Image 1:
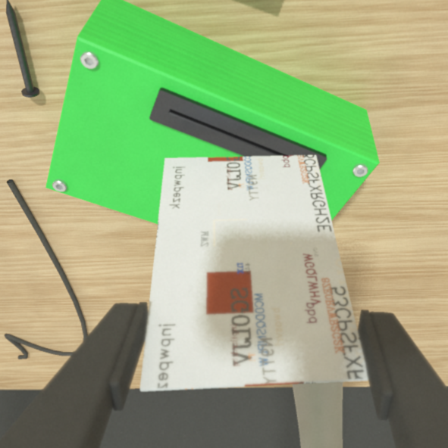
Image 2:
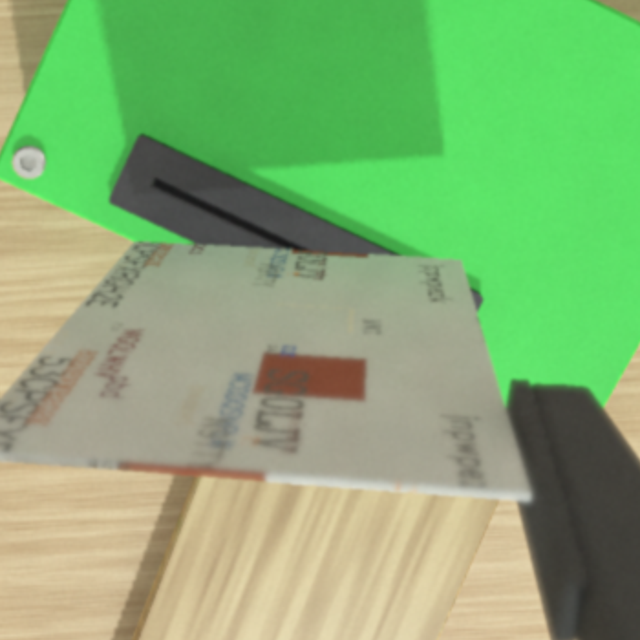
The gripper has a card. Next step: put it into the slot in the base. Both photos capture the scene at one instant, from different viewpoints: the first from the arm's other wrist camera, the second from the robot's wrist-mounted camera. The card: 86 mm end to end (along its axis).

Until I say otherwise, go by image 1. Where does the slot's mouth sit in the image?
(240, 139)
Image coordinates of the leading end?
(241, 157)
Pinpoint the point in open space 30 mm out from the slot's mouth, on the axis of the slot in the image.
(236, 193)
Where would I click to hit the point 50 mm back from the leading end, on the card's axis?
(248, 266)
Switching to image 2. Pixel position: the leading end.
(295, 252)
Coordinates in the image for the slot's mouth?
(297, 250)
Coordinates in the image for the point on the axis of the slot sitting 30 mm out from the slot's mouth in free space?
(302, 302)
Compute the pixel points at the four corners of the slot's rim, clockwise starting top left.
(160, 182), (434, 310), (431, 317), (157, 189)
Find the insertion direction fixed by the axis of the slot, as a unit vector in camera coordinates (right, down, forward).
[0.01, -0.19, 0.98]
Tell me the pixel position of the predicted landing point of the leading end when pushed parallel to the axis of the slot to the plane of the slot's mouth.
(294, 239)
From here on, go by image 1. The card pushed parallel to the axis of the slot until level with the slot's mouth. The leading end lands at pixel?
(242, 143)
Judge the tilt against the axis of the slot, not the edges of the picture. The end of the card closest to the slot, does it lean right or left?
It leans left.
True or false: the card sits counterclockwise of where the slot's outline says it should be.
True.
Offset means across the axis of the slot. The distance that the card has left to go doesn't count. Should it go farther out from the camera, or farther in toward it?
Farther in toward the camera, 1.8 mm.
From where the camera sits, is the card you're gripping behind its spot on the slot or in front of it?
Behind
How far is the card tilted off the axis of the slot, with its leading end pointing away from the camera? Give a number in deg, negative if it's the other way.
0
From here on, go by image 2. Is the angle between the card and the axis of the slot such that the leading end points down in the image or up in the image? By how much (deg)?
Down, 1°
